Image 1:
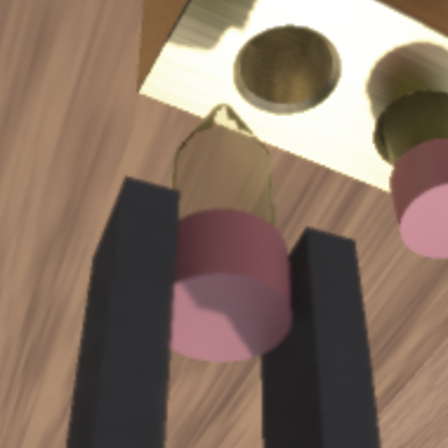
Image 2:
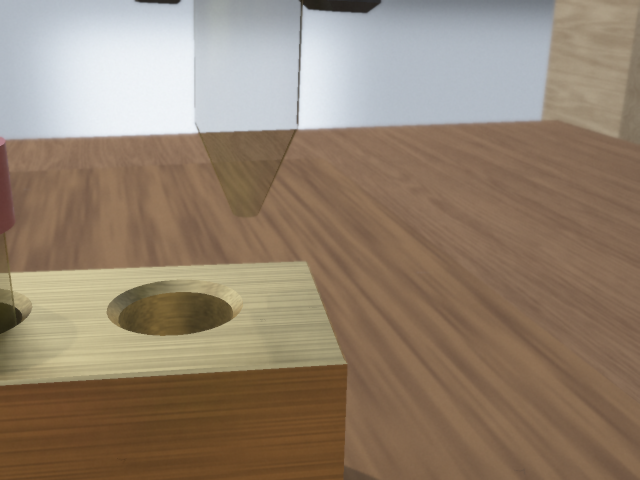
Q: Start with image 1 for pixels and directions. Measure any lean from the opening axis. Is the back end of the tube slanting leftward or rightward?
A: It slants leftward.
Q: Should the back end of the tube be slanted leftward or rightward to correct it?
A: It should be slanted rightward.
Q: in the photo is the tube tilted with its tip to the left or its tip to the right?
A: right
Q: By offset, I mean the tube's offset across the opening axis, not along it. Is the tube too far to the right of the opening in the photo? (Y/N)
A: N
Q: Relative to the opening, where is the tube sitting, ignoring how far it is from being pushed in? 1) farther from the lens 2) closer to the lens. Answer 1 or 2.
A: 2
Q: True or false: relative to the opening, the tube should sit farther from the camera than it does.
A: True
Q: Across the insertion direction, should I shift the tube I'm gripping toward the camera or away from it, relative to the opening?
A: I should shift it away from the camera.
